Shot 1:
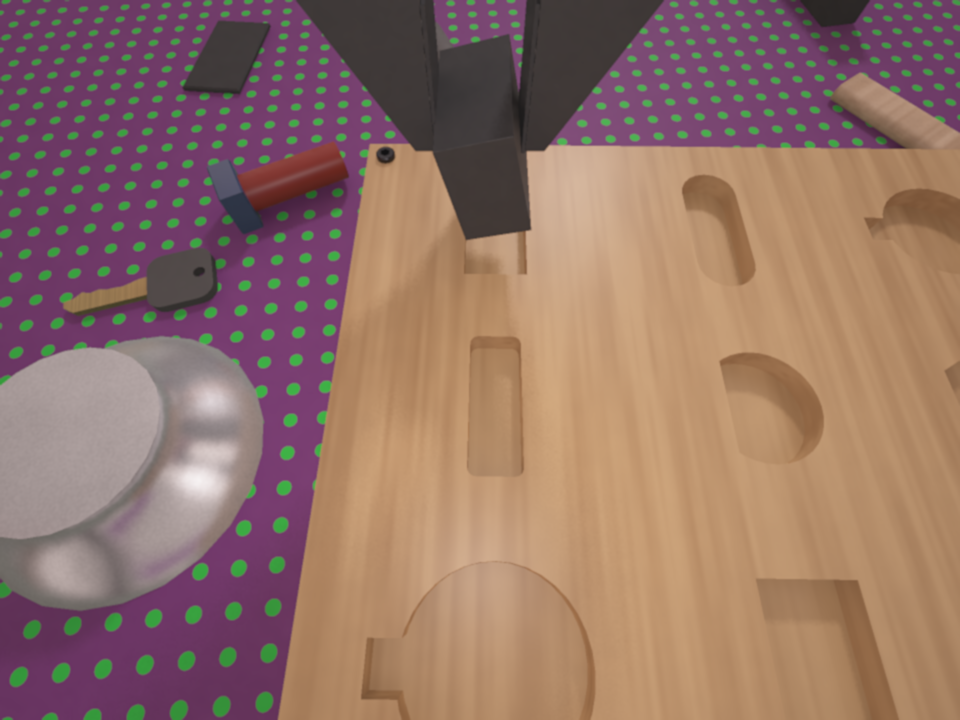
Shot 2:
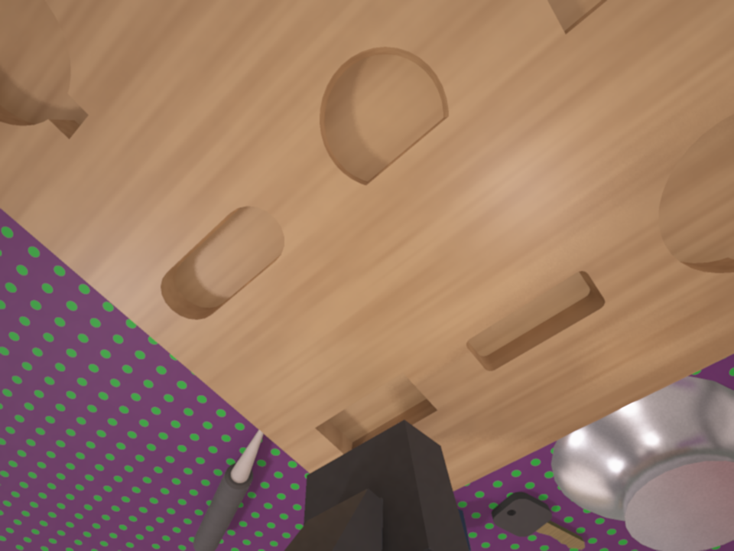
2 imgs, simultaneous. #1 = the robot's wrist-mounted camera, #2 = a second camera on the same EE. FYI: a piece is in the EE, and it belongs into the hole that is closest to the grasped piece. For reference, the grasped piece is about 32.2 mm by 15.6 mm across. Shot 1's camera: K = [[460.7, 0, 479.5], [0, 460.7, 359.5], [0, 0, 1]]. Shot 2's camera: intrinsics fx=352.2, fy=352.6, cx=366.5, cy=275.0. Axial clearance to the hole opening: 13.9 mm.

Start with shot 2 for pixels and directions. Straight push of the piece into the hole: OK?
No. Swing the piece's back end 7° left and 11° towards the camera, pivoting on its leading end. Then push it straight in.

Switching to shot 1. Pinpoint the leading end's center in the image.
(497, 185)

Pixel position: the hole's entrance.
(495, 224)

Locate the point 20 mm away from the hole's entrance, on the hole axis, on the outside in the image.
(498, 166)

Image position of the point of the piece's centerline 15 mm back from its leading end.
(484, 134)

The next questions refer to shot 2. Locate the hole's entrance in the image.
(374, 419)

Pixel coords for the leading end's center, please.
(372, 460)

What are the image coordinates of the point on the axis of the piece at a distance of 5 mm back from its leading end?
(374, 480)

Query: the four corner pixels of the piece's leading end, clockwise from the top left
(306, 474), (404, 419), (440, 445), (346, 494)

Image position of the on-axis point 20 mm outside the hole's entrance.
(372, 481)

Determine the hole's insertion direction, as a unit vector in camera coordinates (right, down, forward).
[0.05, -0.37, 0.93]

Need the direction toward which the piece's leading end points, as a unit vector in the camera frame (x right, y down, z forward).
[-0.08, -0.54, 0.84]

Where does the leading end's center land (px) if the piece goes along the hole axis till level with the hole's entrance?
(374, 419)

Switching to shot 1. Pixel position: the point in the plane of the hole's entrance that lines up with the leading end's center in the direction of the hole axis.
(495, 223)
